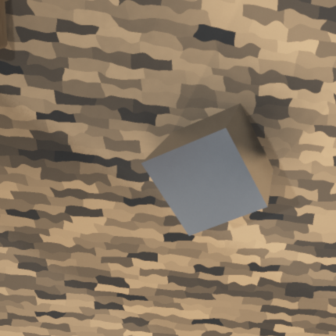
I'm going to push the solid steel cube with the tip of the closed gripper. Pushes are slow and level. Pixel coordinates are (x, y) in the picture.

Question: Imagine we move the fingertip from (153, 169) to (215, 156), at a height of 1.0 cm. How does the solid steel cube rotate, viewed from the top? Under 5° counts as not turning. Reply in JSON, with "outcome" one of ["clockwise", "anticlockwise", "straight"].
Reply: {"outcome": "straight"}
